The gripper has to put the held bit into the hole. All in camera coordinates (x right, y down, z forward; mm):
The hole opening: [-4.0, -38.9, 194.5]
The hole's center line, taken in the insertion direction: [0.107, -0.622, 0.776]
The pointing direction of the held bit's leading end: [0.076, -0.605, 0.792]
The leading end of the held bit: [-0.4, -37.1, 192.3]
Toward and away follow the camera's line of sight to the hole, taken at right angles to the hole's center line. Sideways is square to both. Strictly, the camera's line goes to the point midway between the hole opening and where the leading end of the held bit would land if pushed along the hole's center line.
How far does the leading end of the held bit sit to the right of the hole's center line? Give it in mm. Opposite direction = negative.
3.8
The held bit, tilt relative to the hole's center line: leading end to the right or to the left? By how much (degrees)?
Left, 1°
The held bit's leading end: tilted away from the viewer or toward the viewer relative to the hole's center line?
Away
